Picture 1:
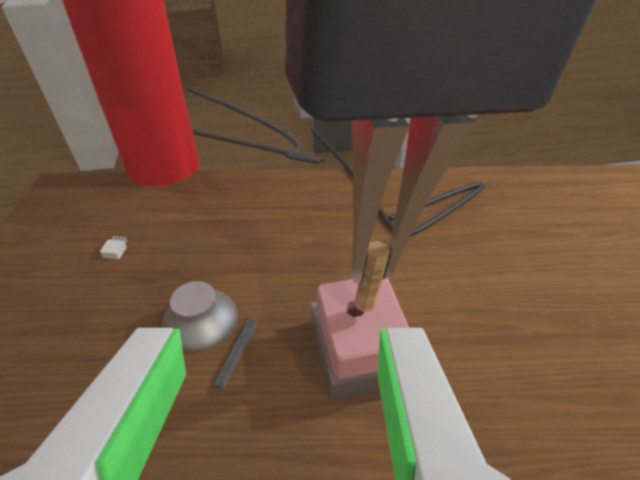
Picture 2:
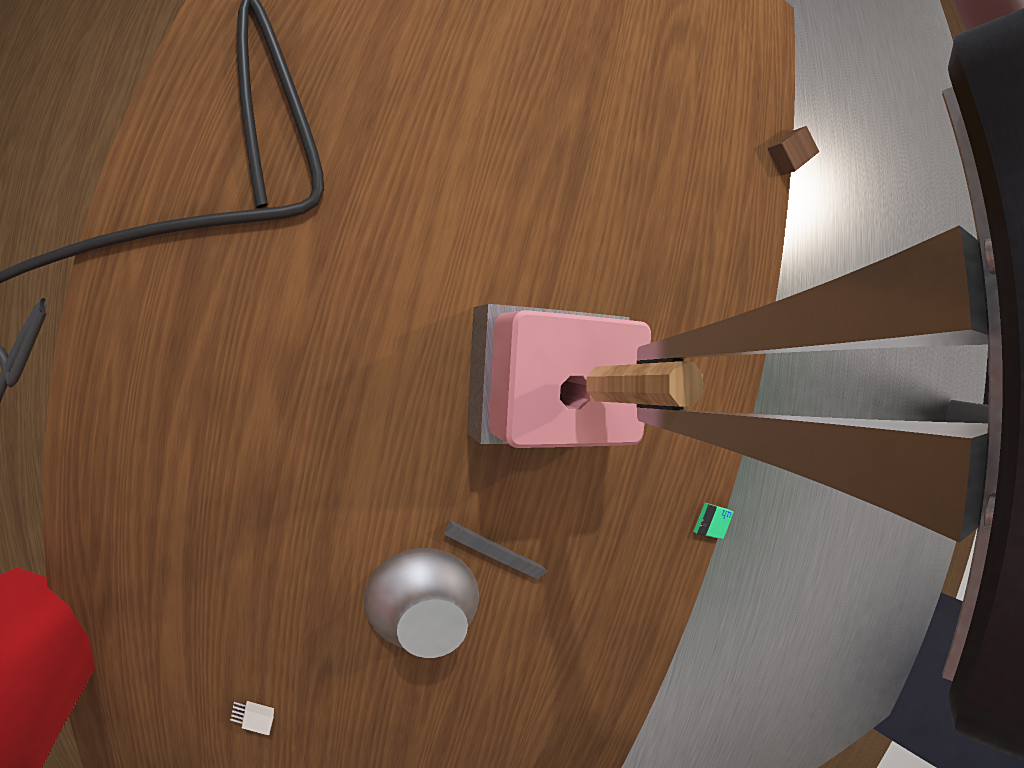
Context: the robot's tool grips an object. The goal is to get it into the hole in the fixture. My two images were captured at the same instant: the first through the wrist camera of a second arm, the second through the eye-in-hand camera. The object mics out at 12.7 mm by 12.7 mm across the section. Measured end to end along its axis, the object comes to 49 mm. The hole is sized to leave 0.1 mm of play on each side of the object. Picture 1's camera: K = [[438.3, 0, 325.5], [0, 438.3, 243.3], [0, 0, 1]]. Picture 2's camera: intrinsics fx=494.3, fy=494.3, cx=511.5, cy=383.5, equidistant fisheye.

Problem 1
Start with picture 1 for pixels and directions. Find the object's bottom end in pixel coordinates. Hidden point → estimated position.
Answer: [364, 303]

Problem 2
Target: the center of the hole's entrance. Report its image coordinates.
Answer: [355, 308]

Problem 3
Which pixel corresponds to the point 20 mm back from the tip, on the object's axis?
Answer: [369, 283]

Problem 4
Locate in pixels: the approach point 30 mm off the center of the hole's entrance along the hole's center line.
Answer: [357, 279]

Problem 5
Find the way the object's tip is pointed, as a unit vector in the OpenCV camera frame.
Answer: [-0.08, 0.72, 0.69]

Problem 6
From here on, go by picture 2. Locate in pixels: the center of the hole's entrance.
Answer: [575, 392]

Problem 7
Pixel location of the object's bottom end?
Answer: [601, 384]

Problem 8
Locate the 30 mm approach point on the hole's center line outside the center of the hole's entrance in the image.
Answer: [616, 402]

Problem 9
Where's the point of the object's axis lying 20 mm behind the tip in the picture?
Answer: [631, 384]

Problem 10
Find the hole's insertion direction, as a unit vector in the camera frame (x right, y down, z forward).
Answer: [-0.33, -0.09, 0.94]

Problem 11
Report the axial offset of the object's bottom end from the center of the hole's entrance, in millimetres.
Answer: 10.5 mm

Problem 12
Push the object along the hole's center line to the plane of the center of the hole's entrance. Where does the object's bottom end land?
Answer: [588, 381]

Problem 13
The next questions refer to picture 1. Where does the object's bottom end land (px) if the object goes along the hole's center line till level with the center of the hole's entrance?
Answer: [364, 313]

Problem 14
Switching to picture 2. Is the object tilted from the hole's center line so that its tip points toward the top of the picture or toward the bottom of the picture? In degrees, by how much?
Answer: Down, 5°

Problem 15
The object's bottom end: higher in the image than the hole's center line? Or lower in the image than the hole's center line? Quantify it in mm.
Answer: Higher, 5.3 mm

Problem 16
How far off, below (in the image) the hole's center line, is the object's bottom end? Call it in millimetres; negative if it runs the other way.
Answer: -5.3

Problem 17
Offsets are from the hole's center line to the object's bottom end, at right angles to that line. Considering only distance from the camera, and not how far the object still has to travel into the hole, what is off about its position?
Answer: It is too far from the camera

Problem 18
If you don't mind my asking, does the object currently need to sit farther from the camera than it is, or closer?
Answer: closer

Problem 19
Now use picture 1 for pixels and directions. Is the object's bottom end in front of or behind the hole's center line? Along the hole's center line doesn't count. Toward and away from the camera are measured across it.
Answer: In front

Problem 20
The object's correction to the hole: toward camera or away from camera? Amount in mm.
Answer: Away from camera, 3.4 mm.
